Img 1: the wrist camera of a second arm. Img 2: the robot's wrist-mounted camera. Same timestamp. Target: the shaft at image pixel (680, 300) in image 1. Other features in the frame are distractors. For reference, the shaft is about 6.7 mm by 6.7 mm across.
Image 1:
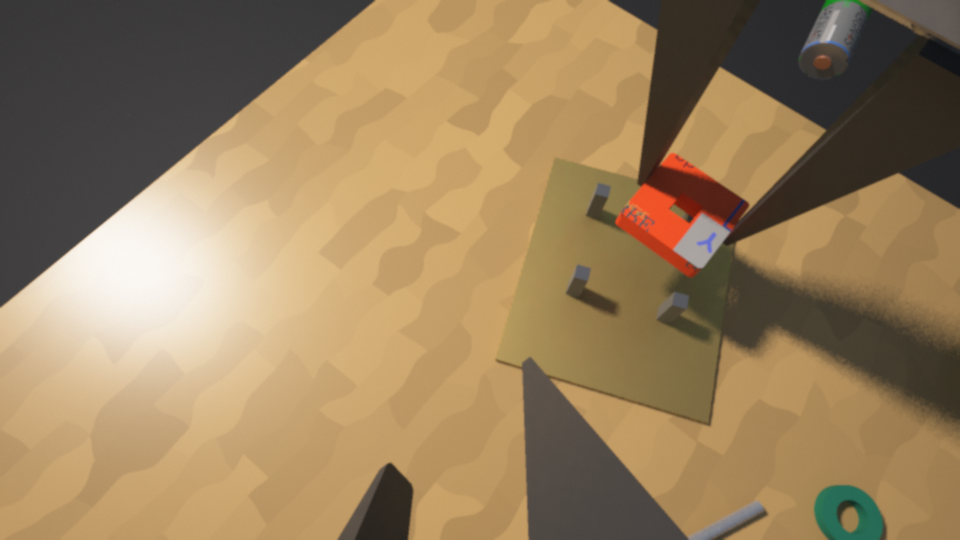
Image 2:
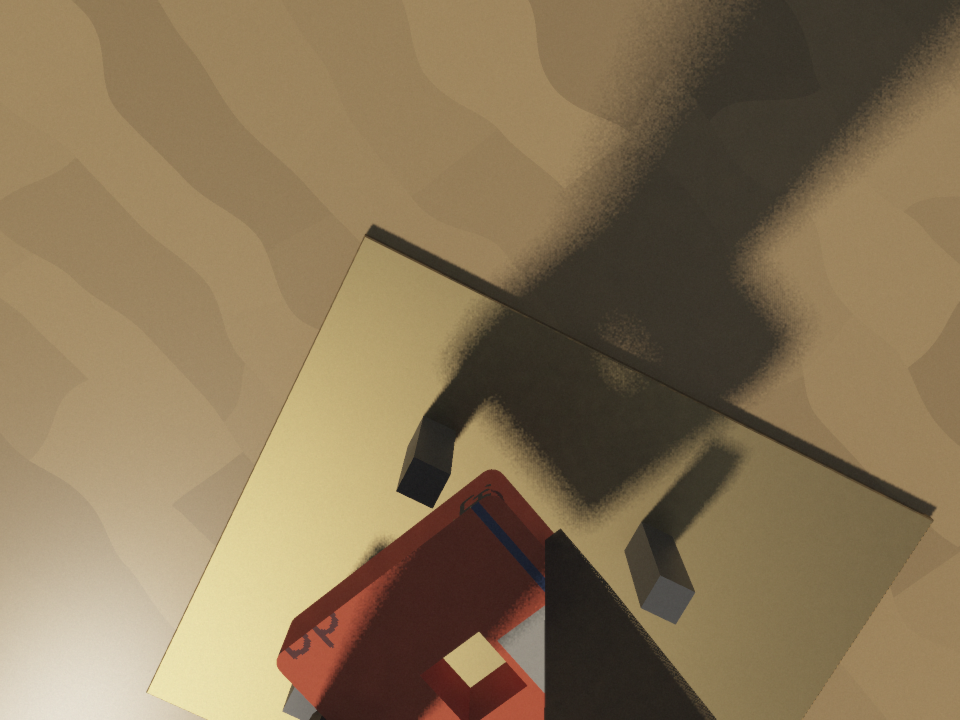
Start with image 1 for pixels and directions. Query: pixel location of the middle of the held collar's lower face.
[677, 219]

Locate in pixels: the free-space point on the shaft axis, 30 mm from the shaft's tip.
[707, 276]

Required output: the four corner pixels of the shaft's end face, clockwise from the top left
[674, 291], [689, 295], [686, 309], [672, 305]

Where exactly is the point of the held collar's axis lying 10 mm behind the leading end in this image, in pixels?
[685, 208]

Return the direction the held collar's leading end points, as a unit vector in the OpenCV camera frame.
[-0.02, 0.37, 0.93]

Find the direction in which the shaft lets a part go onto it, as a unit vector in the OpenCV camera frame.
[-0.02, 0.37, 0.93]

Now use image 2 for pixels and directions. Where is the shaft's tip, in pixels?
[668, 600]

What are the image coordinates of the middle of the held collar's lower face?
[475, 642]

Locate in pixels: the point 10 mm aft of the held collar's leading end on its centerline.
[473, 678]

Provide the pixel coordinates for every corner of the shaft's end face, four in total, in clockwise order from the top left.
[660, 575], [695, 592], [675, 624], [640, 608]

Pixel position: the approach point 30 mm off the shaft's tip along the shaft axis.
[702, 700]

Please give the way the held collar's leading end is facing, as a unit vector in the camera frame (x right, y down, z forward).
[0.02, -0.24, 0.97]

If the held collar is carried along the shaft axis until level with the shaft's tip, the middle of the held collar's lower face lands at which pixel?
[477, 588]

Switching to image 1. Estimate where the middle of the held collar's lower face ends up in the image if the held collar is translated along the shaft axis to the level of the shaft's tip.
[663, 236]

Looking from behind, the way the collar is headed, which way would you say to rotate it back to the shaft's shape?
Counterclockwise.

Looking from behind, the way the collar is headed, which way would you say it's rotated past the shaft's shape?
Clockwise.

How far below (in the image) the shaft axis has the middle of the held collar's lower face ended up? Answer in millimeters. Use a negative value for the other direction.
-32

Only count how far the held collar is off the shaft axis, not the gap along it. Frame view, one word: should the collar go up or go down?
down

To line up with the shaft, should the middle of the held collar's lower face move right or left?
Right

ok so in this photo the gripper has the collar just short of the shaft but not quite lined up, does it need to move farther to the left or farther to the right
farther to the right
